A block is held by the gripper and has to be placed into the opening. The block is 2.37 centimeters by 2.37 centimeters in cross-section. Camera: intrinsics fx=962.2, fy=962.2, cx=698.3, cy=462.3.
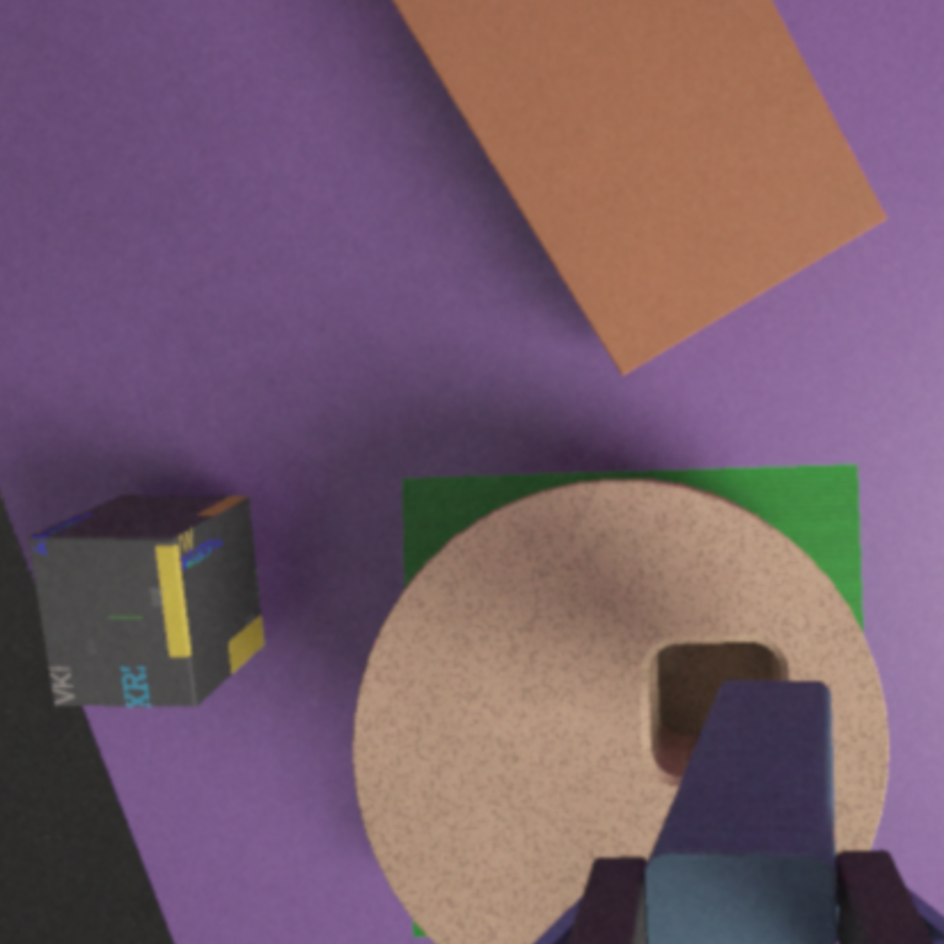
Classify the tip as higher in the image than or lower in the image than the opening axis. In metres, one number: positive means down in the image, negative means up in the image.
-0.0005
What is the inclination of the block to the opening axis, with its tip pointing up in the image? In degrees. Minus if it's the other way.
3
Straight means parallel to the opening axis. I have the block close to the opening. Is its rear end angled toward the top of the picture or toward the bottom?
Bottom
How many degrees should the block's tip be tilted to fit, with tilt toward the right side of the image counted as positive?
-7°
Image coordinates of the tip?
[775, 735]
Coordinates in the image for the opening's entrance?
[715, 710]
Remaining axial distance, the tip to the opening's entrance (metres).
Can't tell exactly from nearly end-on: about 0.0200 to 0.0440 m. A look from the side would help.
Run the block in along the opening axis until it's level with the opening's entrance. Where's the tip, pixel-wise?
[768, 708]
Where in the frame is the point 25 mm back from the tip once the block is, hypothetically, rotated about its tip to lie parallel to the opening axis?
[785, 772]
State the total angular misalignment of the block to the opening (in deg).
8
